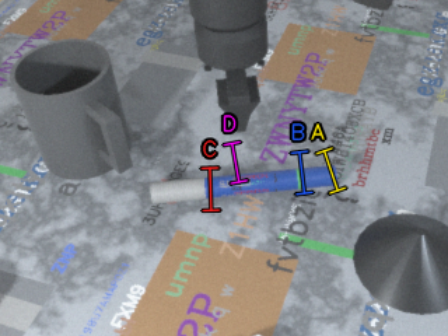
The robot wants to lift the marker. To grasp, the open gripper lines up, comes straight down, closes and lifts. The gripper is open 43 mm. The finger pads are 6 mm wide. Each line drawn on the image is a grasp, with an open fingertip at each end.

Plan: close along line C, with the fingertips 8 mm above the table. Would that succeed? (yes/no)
yes
